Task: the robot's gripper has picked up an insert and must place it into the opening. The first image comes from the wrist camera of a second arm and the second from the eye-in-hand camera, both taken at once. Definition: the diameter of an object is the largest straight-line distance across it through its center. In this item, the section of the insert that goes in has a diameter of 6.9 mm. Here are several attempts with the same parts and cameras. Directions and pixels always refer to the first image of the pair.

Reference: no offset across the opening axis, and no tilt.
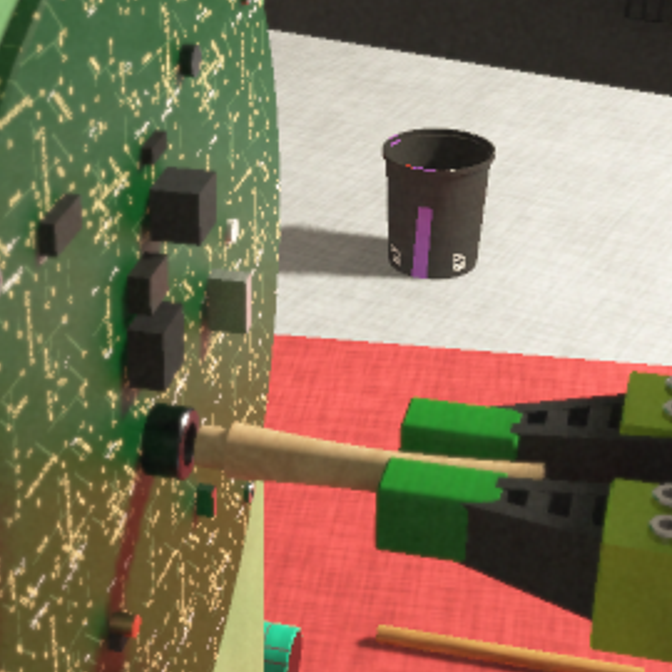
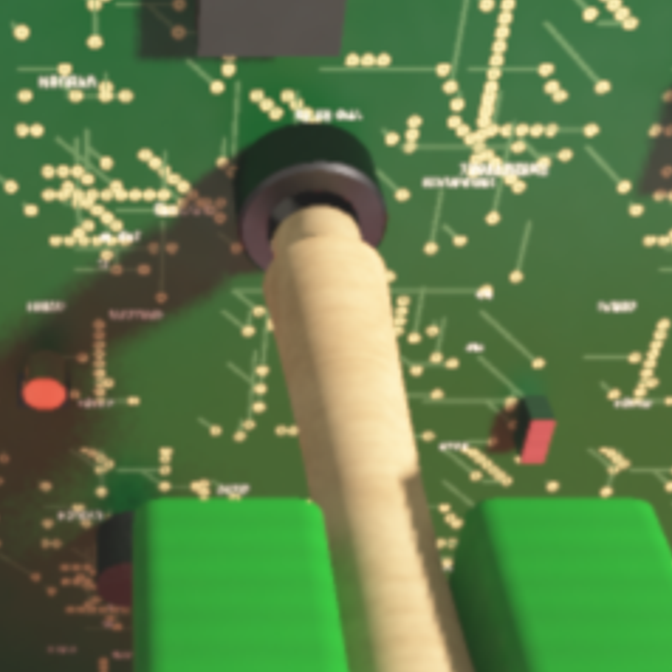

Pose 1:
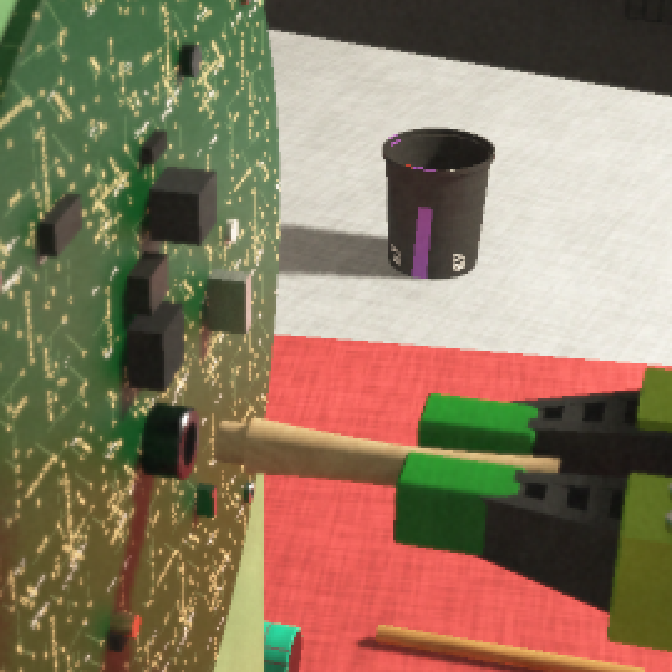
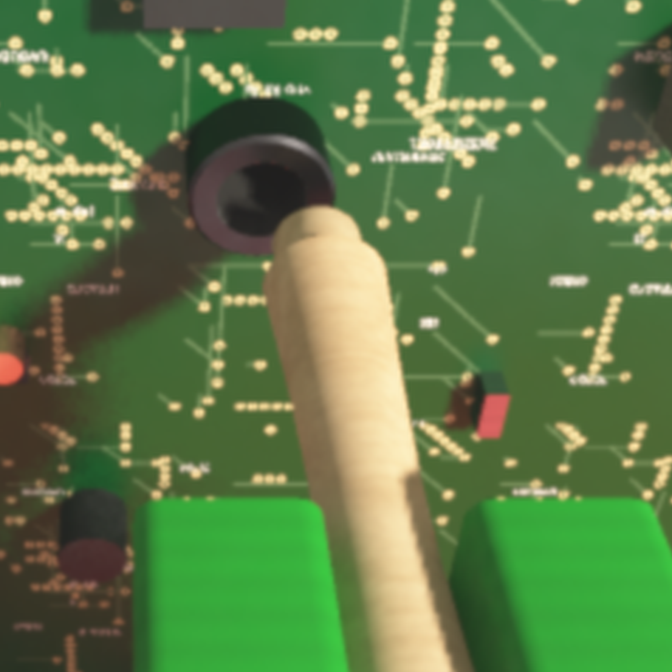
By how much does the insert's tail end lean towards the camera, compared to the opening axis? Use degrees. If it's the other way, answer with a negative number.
0.0
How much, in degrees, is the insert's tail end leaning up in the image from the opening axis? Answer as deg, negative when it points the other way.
0.0
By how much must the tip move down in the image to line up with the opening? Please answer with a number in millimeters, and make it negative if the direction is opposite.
1.2
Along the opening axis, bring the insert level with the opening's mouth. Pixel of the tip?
(197,437)
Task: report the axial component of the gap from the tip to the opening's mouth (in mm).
3.9 mm

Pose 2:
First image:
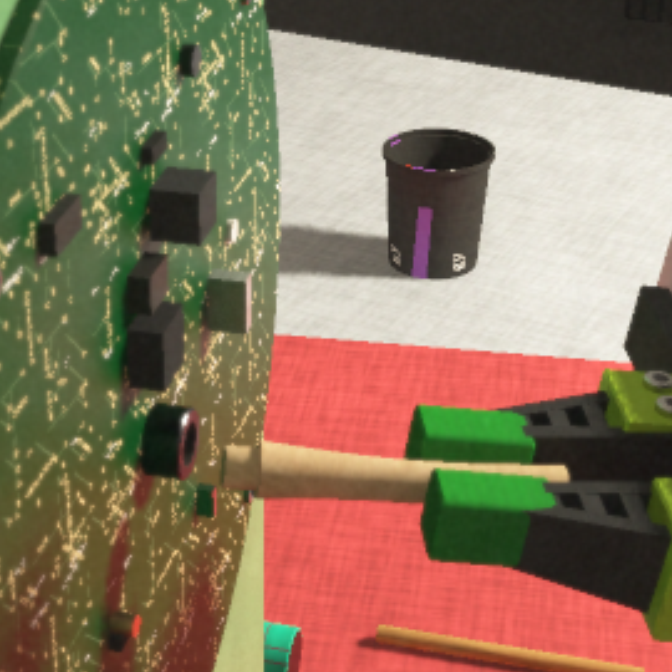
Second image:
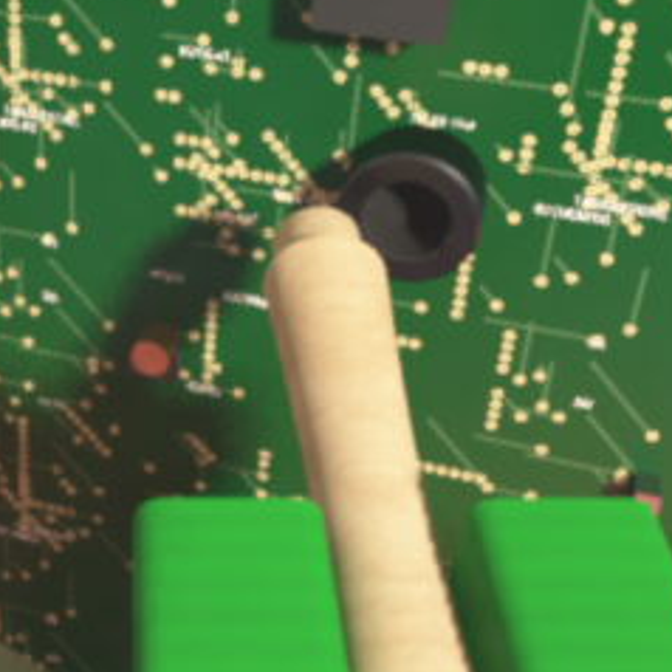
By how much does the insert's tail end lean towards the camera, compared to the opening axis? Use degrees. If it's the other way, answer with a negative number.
-19.8
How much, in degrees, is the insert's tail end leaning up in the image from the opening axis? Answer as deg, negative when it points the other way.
3.6
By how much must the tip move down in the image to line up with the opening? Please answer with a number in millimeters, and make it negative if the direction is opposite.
-2.8
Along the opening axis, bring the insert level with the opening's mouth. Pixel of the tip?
(178,460)
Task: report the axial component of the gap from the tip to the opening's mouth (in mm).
7.5 mm

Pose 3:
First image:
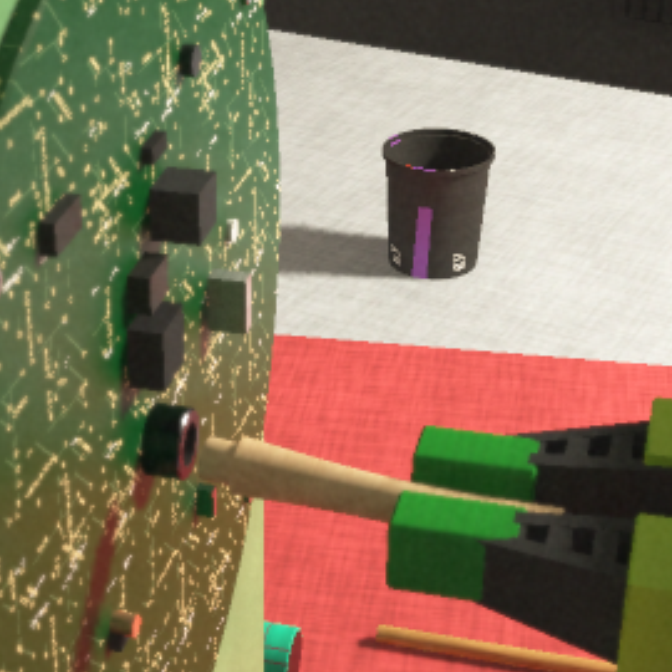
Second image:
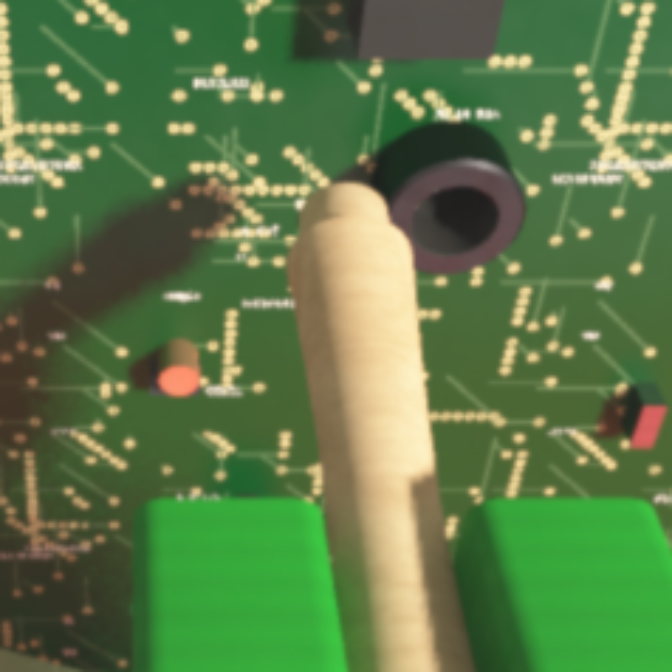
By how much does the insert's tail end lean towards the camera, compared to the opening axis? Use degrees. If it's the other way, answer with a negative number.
-0.5
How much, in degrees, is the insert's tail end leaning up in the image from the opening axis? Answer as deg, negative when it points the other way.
-4.7
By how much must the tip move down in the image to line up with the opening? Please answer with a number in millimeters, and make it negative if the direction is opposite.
-1.8
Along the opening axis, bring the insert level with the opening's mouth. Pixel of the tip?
(169,452)
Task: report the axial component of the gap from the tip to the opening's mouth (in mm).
5.9 mm

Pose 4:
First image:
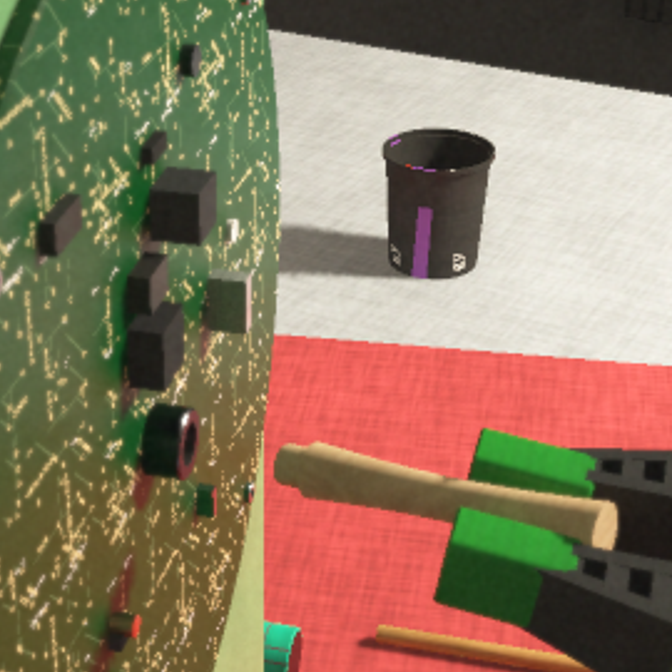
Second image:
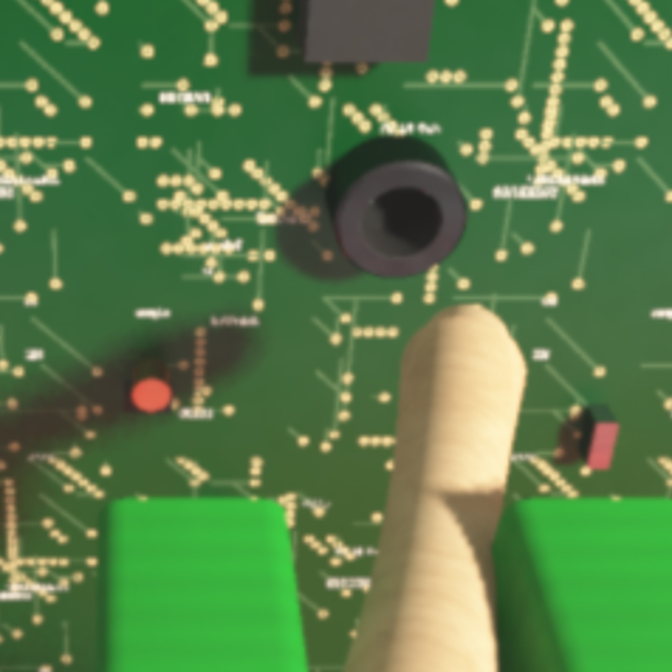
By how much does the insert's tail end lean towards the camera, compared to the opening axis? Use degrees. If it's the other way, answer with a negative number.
18.6
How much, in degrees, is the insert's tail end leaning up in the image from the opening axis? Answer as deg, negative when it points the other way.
-3.5
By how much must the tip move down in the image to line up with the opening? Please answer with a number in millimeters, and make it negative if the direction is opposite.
-1.0
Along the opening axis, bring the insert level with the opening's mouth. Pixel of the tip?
(194,451)
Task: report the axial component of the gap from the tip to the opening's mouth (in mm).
15.3 mm

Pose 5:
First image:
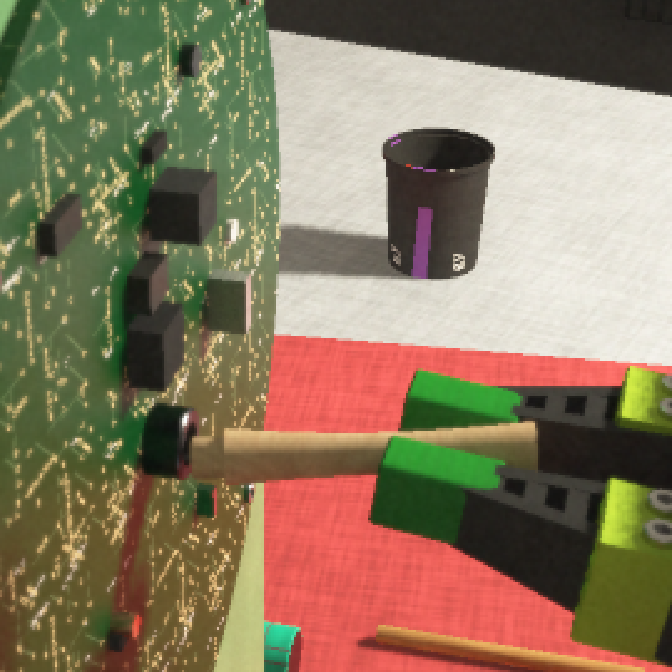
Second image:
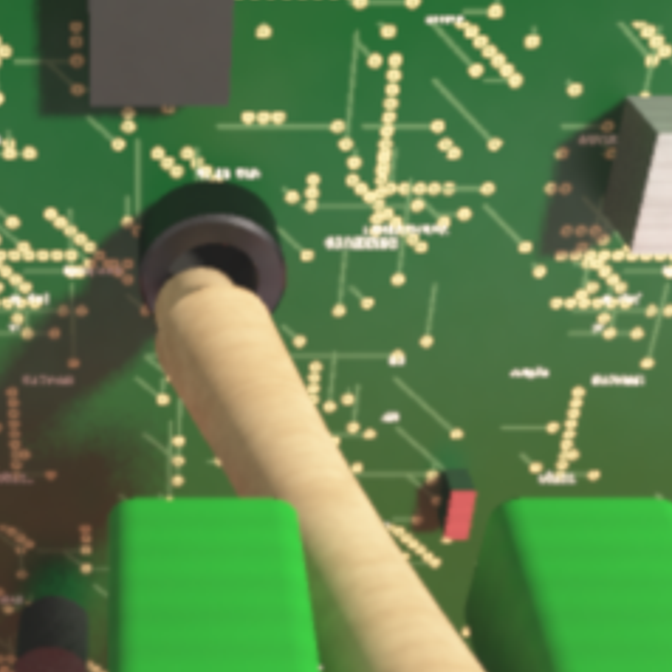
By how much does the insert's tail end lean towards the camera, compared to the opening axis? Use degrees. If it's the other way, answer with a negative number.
-9.1
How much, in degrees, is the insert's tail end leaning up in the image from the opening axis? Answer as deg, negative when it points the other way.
9.4
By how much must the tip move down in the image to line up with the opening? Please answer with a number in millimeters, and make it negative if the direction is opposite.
-2.2
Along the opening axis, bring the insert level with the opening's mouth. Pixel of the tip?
(187,457)
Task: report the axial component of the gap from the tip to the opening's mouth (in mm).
0.9 mm
